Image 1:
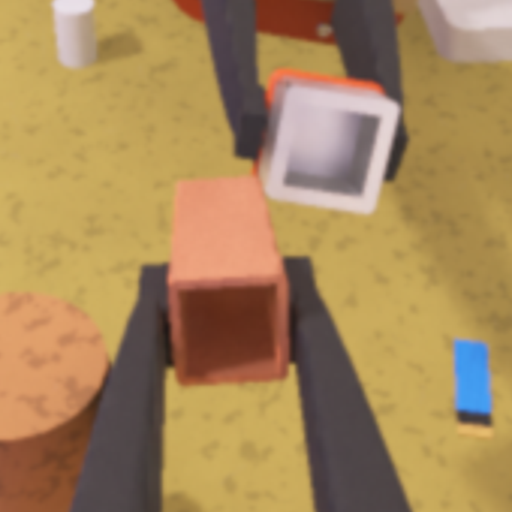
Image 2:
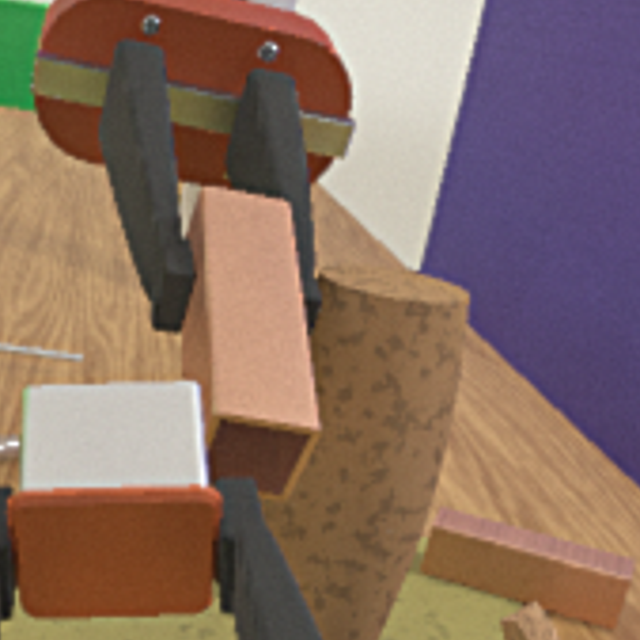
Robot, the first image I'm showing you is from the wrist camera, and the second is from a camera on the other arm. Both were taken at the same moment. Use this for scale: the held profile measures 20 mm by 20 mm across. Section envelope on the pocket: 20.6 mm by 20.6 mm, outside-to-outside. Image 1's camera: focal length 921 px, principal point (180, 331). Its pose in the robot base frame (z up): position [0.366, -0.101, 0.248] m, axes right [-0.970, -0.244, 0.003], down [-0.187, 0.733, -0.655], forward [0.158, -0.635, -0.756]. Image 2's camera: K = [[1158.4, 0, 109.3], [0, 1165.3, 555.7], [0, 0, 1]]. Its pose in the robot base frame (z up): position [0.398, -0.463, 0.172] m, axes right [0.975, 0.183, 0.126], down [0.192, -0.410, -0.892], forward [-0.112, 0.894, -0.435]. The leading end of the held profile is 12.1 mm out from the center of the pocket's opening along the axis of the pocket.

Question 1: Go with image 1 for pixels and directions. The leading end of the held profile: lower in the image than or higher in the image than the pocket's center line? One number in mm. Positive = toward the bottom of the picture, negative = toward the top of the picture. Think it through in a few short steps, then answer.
Tip at (220, 219), pocket at (331, 151)
Gap along the axis ≈ 12.1 mm
Pushed straight in, it lands at (217, 206)
Its miss has a component of 54.7 px toward the bottom of the picture
Scale that way ≈ 3.98 px/mm
Offset = 54.7 / 3.98 = 13.7 mm
Answer: 13.7
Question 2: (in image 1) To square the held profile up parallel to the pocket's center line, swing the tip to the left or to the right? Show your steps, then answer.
Tip at (220, 219)
50 mm back along its center line: (226, 295)
If it were straight, that would be at (237, 289)
The difference has a component of 10.3 px to the left
At about 5.29 px/mm, that's 10.3 / 5.29 = 1.9 mm
Its back end leans asin(1.9 / 50) = 2° that way, so its tip points to the right
Answer: Left
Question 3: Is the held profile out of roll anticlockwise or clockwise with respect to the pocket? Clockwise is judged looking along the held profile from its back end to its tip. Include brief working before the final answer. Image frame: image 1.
Across its tip, its midline runs from (178, 222) to (262, 216)
Matched to the pocket, that would run from (179, 212) to (261, 226)
So it's rolled about 13° anticlockwise
Answer: Anticlockwise
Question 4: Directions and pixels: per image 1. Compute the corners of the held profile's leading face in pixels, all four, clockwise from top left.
(175, 181), (260, 175), (263, 256), (181, 261)
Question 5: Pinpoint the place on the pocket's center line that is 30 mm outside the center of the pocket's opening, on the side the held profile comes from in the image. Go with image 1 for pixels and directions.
(356, 178)
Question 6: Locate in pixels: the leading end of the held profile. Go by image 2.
(251, 458)
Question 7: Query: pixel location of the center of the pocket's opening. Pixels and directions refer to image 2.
(112, 445)
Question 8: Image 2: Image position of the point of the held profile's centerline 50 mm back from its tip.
(237, 282)
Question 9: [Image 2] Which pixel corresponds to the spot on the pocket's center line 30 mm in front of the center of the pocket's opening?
(108, 319)
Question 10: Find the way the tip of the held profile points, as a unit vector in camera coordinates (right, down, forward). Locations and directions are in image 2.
[-0.02, 0.78, -0.62]
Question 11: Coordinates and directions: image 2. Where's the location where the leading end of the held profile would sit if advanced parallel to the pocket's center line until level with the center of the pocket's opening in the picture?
(258, 510)
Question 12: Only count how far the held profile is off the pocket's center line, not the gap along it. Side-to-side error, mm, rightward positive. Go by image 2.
23.7 mm
